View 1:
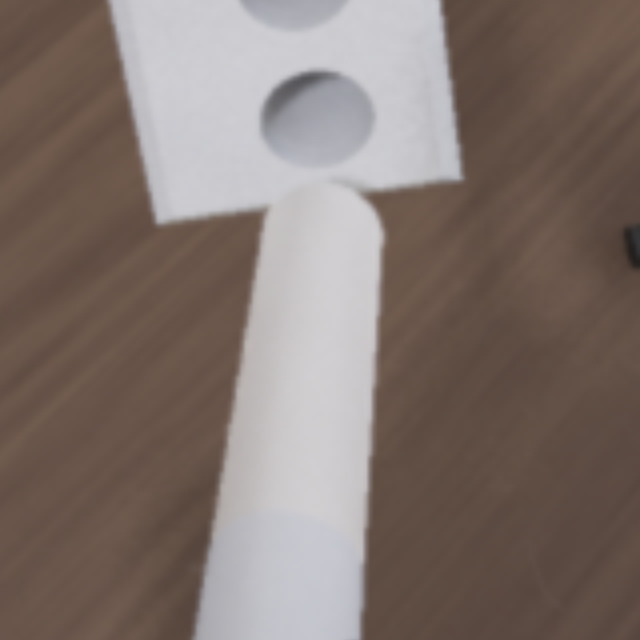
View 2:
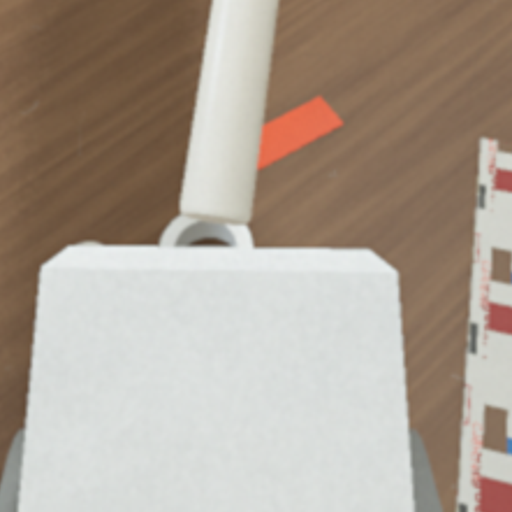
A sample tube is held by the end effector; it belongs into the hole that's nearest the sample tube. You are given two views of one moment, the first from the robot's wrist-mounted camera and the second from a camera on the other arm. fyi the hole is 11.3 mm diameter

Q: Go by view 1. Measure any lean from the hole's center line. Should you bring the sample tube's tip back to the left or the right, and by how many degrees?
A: The left, 8°
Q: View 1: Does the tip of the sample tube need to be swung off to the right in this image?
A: No.
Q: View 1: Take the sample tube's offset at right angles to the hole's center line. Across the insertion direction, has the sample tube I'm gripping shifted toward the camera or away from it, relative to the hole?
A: It has shifted away from the camera.
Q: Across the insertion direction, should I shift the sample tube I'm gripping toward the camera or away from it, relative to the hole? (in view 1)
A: I should shift it toward the camera.
